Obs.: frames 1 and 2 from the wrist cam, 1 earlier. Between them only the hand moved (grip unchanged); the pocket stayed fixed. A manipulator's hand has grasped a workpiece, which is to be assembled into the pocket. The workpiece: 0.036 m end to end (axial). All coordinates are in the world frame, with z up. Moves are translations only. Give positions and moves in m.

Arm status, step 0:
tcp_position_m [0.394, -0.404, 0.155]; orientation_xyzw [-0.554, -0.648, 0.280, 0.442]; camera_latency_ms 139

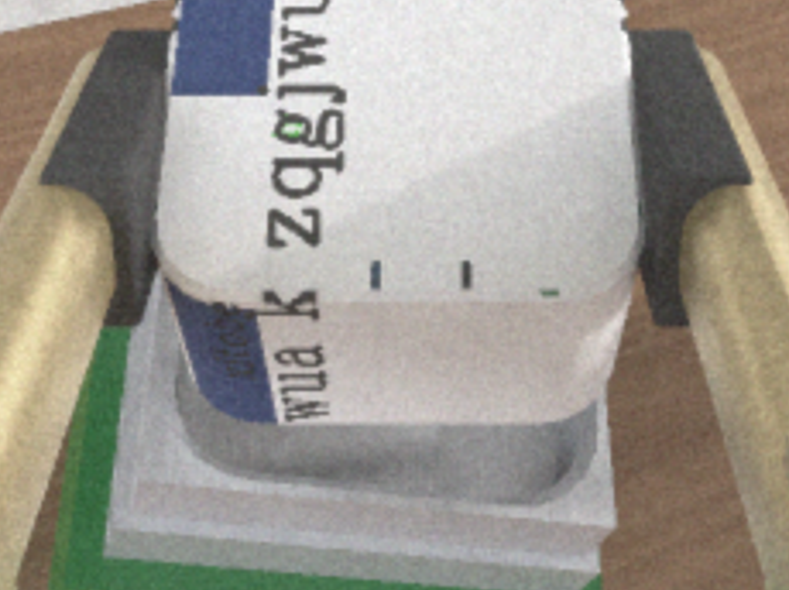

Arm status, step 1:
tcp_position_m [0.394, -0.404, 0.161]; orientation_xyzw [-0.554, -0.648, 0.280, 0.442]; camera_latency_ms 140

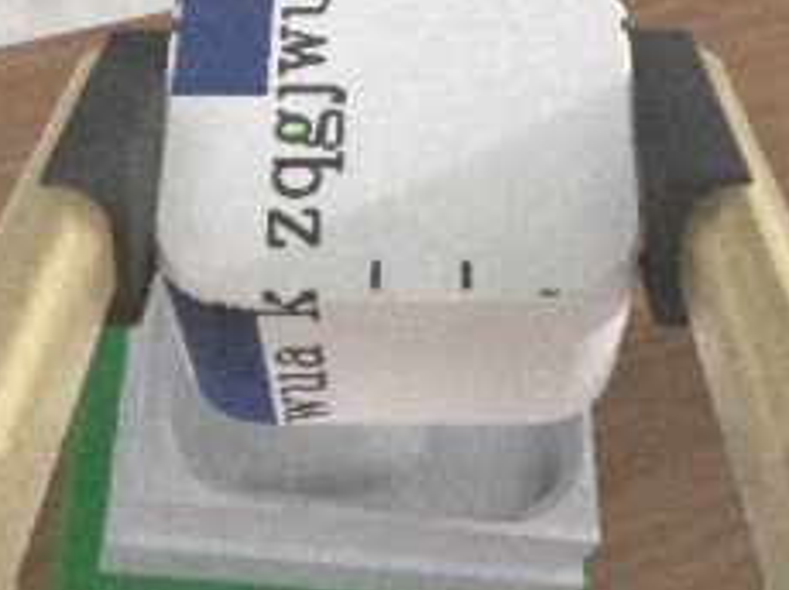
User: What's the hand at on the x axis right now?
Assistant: 0.394 m
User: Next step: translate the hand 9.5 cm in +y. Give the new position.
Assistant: [0.394, -0.309, 0.161]
